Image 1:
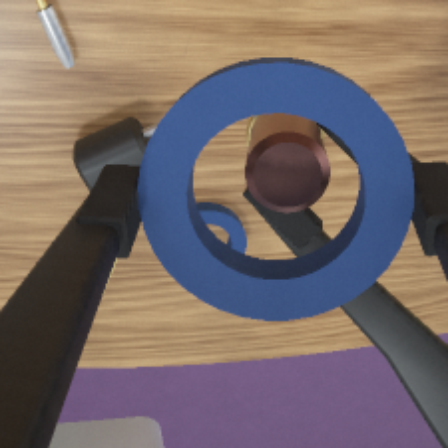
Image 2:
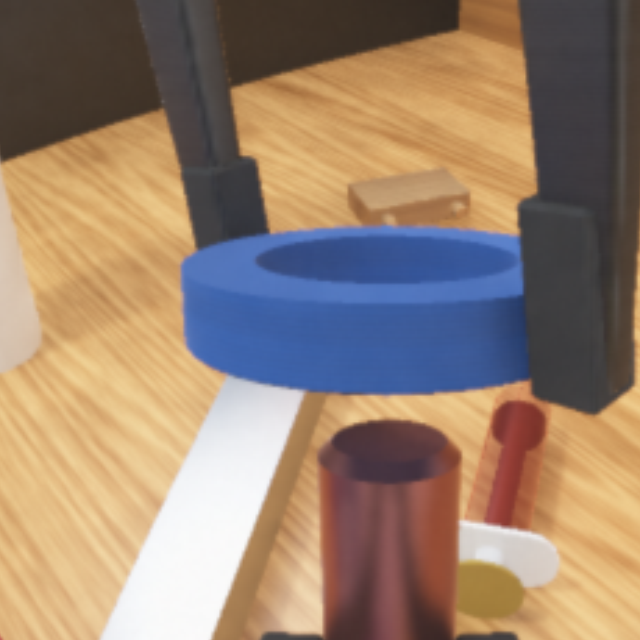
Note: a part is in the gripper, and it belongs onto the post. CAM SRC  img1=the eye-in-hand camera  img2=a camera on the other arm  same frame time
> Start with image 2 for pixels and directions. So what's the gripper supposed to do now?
It's lined up and straight, so slide it straight on.
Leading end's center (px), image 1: (276, 184)
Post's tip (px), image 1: (287, 175)
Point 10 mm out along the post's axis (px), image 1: (288, 192)
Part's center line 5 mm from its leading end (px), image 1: (276, 194)
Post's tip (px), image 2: (389, 439)
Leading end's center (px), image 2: (387, 331)
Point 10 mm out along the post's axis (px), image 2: (389, 348)
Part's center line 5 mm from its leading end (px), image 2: (387, 284)
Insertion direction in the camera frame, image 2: [0.00, 0.94, 0.35]
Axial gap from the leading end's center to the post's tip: 11.1 mm
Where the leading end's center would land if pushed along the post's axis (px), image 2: (387, 430)
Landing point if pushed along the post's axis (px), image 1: (275, 166)
